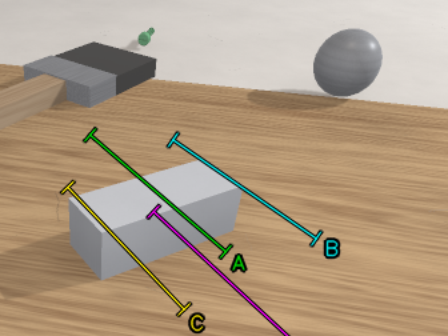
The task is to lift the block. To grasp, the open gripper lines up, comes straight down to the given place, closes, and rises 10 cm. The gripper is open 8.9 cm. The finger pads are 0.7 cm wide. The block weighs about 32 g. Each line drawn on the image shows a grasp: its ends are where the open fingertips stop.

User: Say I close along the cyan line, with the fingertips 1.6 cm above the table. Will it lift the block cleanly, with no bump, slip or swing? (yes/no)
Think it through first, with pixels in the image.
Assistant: Open fingertips: [173, 139] and [316, 238]
Way in: clear.
Between the pads: nothing. They close 0.3 cm to the side of it.
Answer: no
